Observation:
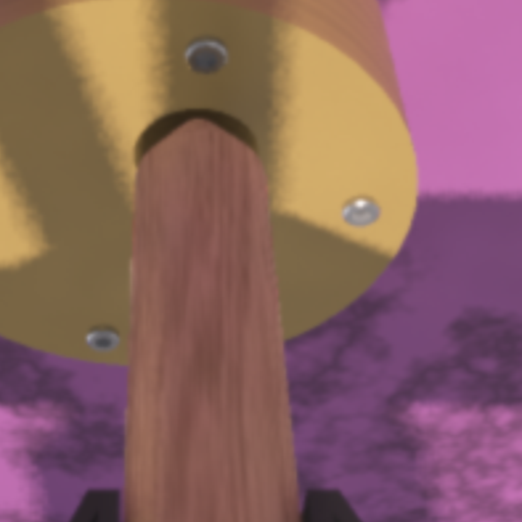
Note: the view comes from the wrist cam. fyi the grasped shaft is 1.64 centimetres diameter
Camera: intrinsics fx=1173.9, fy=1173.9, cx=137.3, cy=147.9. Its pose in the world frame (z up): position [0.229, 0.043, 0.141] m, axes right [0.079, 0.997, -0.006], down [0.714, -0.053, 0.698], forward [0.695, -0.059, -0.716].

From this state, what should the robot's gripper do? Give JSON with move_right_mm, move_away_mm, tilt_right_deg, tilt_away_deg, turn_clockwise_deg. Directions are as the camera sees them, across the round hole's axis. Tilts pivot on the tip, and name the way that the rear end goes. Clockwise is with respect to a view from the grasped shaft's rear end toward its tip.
{"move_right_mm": -0.5, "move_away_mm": 5.2, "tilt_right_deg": 0, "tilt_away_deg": 6, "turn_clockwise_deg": 0}

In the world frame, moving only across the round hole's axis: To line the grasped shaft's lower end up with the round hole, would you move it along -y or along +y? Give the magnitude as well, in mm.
0.5 mm -y

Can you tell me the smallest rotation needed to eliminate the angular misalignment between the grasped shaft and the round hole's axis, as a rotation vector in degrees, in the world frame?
[0, 6, 0]

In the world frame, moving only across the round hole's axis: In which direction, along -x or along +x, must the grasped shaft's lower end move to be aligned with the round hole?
+x

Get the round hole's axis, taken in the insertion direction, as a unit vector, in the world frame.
[0.00, 0.00, -1.00]

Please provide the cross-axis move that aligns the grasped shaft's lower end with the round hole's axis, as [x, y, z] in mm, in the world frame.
[5.2, -0.5, 0.0]

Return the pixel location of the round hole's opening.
[195, 154]

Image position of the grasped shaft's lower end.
[198, 135]

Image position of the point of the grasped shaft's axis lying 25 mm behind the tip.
[203, 269]

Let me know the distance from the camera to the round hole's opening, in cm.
15.9 cm

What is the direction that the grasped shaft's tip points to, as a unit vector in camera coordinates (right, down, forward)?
[0.02, -0.62, 0.78]

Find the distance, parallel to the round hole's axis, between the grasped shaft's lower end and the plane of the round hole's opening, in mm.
1.6 mm

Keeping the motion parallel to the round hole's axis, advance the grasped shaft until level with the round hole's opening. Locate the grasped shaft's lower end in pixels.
[198, 126]
